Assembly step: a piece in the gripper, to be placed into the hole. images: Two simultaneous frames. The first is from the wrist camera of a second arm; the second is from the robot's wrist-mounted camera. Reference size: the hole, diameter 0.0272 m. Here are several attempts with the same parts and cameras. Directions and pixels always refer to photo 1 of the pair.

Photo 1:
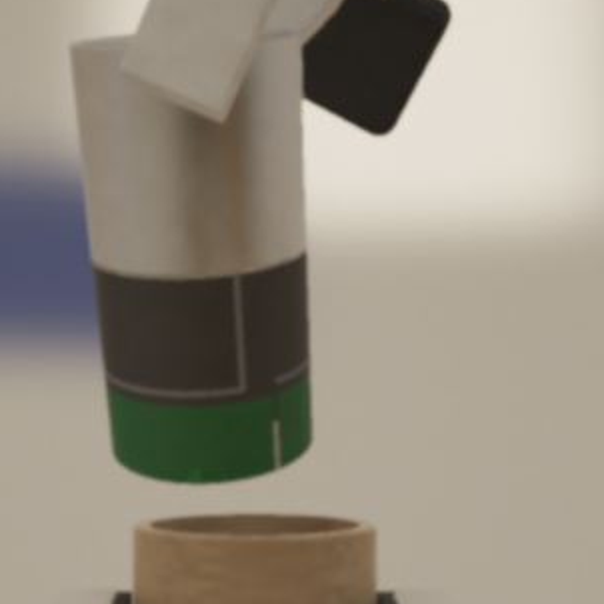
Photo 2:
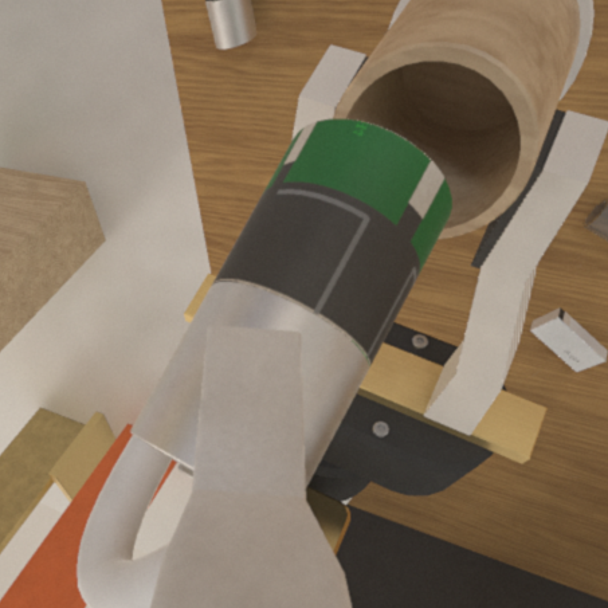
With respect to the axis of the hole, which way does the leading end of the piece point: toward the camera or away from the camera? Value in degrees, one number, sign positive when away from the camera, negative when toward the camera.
22
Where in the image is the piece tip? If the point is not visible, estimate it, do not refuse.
(212, 442)
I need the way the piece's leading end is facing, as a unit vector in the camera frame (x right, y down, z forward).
[0.05, 0.92, 0.38]
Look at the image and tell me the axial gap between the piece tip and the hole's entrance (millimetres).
11

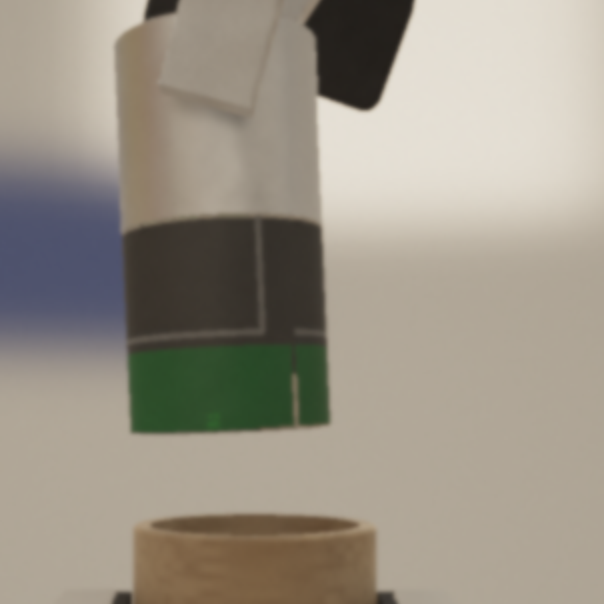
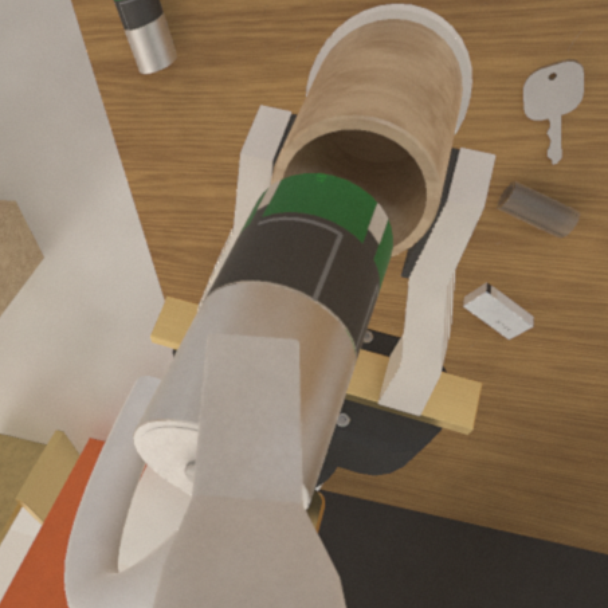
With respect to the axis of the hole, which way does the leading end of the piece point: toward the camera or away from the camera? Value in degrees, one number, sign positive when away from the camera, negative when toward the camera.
0
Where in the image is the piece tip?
(230, 431)
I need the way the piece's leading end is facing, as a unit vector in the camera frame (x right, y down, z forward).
[0.04, 1.00, 0.01]
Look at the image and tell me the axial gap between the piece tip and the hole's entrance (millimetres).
12

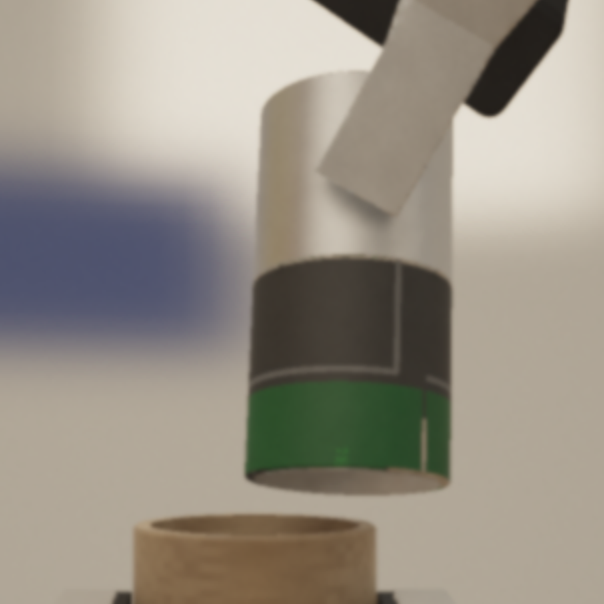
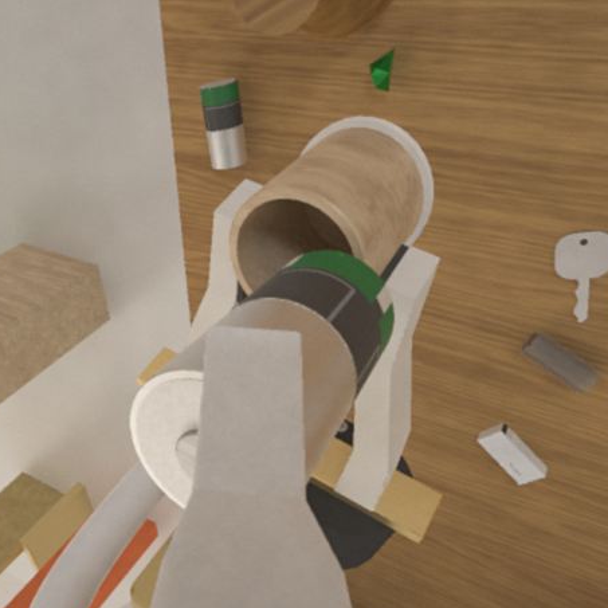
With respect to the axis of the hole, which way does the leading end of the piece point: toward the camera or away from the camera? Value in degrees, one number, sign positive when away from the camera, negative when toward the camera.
-11
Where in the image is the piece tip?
(346, 483)
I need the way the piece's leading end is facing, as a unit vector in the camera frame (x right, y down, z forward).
[-0.04, 0.98, -0.19]
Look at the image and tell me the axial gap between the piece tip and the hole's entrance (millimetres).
5
